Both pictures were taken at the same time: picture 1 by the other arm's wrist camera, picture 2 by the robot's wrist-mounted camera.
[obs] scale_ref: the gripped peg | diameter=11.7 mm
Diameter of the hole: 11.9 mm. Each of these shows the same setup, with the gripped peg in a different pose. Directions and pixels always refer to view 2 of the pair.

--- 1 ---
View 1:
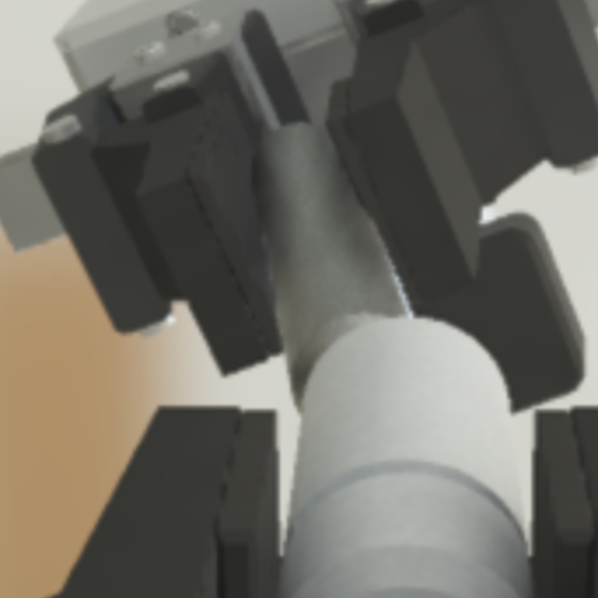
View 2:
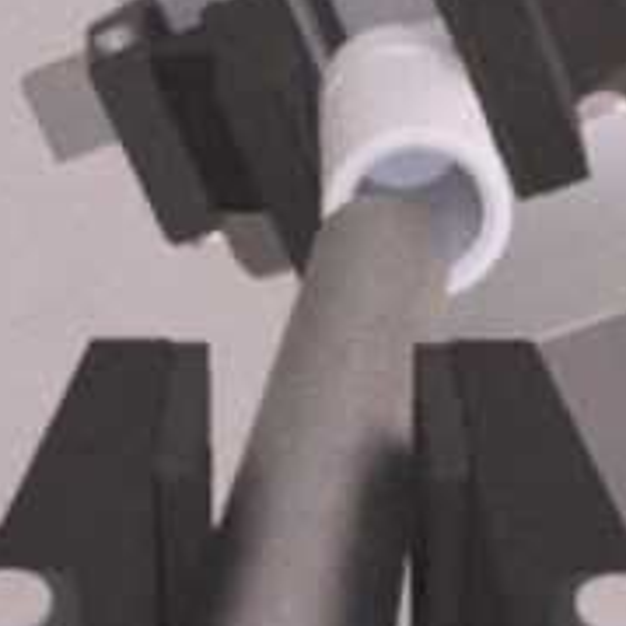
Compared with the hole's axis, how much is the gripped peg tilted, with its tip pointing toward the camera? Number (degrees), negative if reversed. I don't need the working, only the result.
0.1
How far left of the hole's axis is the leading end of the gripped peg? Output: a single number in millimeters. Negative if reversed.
3.2
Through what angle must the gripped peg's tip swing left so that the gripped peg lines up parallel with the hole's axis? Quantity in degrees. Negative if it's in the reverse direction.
9.1
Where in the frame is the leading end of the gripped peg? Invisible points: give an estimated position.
(384, 249)
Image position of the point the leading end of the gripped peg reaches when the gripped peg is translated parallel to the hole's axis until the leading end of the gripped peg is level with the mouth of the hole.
(382, 237)
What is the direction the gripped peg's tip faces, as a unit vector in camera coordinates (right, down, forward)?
[0.18, -0.28, 0.94]
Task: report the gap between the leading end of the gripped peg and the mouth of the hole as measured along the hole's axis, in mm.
2.4

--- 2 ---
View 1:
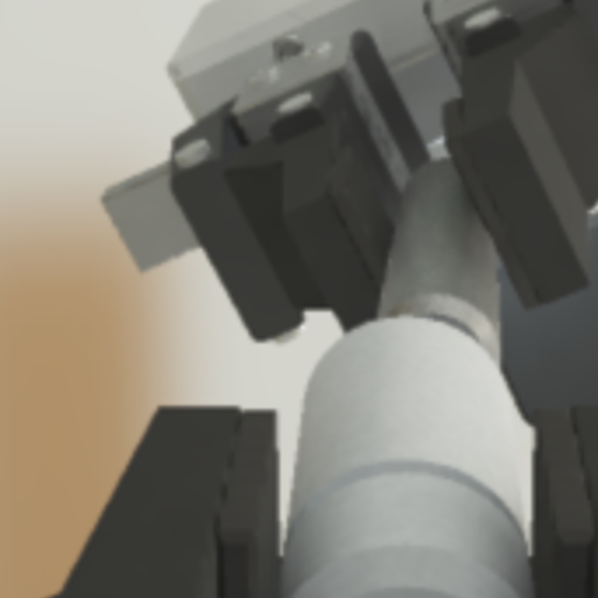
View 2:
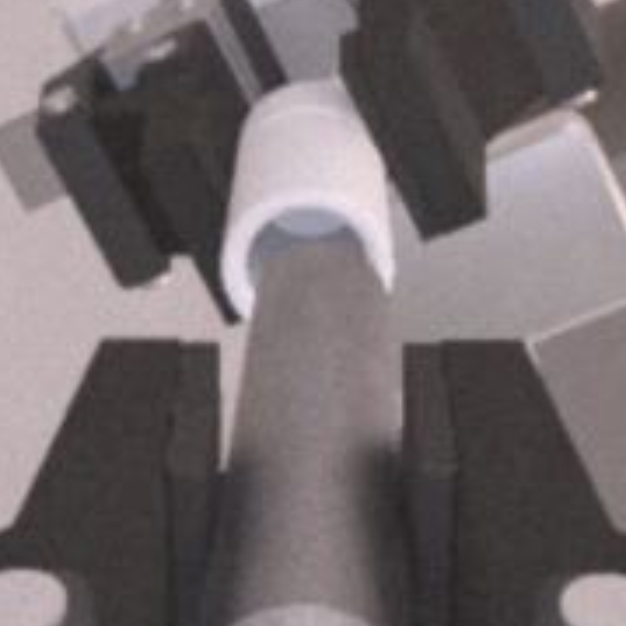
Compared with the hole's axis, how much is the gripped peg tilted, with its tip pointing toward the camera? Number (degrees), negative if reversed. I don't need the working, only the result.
-7.5
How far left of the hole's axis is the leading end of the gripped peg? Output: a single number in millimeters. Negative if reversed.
-1.4
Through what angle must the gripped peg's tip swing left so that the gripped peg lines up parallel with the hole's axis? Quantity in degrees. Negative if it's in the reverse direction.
0.7
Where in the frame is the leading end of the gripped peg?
(321, 301)
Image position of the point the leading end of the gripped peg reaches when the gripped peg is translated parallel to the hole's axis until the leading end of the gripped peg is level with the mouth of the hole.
(321, 241)
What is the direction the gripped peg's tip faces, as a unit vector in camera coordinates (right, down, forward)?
[0.05, -0.13, 0.99]
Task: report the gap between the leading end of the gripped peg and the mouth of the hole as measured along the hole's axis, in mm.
12.3

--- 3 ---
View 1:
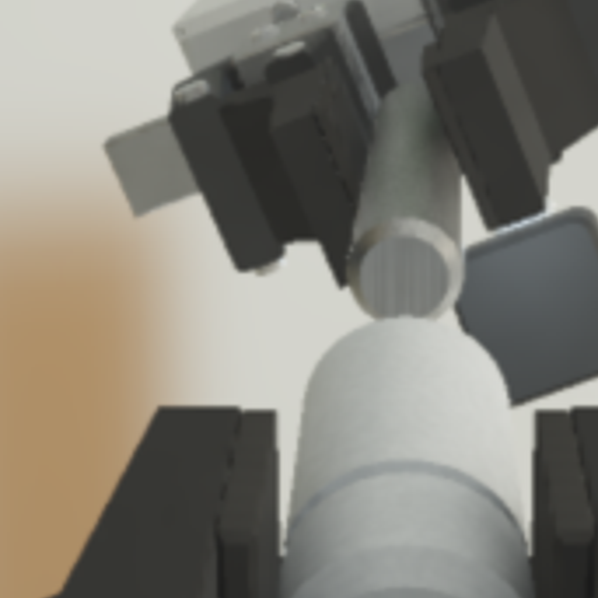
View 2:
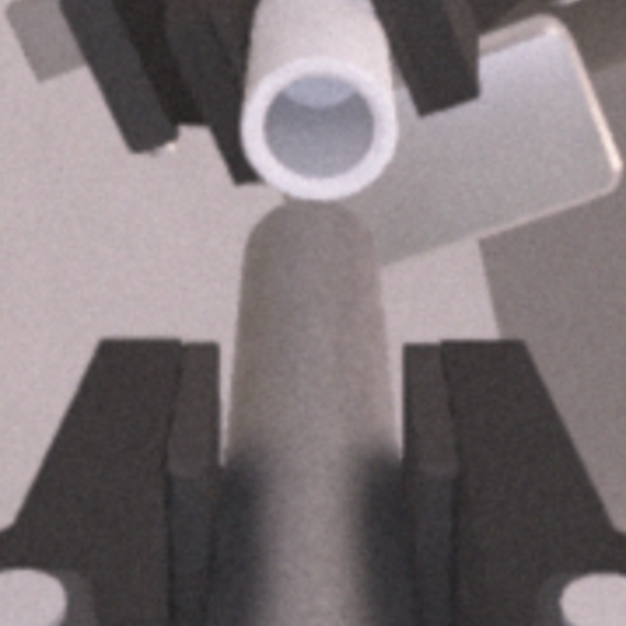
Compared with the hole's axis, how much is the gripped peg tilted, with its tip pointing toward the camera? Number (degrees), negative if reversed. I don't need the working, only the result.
-3.3
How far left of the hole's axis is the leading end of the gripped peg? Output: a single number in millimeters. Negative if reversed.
0.7
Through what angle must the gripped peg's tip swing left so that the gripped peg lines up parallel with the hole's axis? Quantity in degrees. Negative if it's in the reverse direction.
-0.4
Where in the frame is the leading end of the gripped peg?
(310, 255)
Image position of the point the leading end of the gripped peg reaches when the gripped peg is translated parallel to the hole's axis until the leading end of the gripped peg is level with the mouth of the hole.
(312, 119)
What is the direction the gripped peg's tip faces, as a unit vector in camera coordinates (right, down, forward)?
[0.03, -0.26, 0.97]
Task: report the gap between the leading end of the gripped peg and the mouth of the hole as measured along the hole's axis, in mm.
29.4
